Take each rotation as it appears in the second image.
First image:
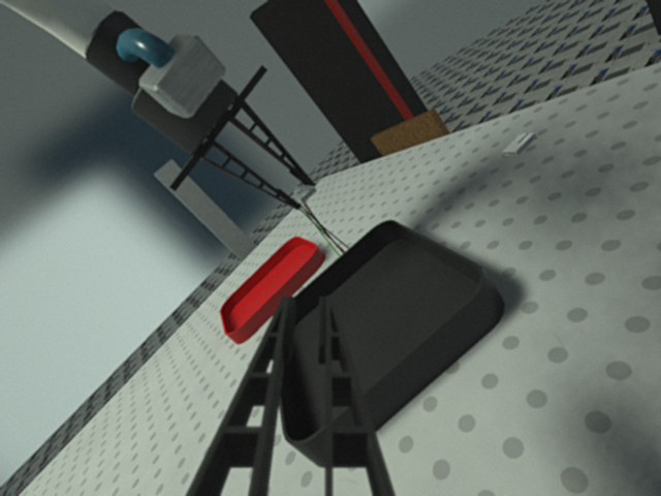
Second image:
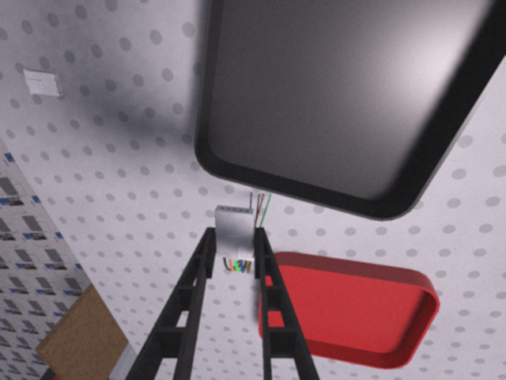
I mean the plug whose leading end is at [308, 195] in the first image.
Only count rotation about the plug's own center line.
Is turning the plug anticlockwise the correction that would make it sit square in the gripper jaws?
yes

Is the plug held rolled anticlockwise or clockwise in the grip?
clockwise

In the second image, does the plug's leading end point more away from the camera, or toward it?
toward
